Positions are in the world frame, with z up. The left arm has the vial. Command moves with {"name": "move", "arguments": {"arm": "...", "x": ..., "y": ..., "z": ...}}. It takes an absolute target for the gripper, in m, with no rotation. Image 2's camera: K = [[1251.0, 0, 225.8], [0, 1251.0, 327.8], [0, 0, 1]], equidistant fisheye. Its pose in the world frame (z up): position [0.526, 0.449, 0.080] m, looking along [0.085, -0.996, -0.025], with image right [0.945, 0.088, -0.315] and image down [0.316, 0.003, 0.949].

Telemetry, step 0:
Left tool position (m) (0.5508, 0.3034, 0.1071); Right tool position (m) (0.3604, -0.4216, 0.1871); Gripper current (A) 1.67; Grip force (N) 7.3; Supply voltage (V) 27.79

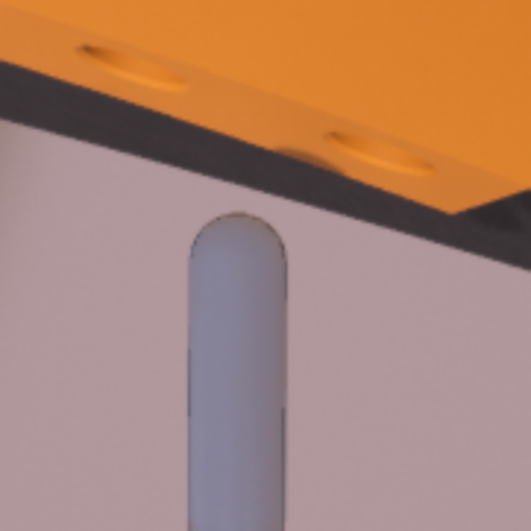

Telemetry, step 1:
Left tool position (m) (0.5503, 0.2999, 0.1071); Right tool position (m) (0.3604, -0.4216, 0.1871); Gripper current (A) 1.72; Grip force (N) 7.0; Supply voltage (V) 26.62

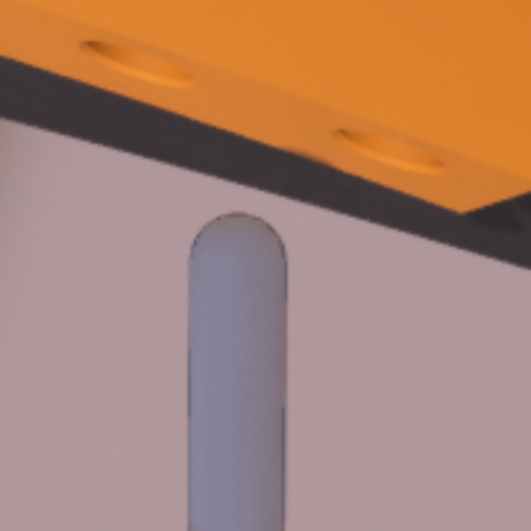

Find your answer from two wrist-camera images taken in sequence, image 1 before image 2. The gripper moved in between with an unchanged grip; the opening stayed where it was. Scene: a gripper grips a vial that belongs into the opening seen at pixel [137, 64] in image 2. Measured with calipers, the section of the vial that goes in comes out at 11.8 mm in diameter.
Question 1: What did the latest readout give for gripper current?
1.72 A
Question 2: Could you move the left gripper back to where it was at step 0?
{"name": "move", "arguments": {"arm": "left", "x": 0.5508, "y": 0.3034, "z": 0.1071}}
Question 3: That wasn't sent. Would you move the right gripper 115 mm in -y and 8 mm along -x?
{"name": "move", "arguments": {"arm": "right", "x": 0.3524, "y": -0.5366, "z": 0.1871}}
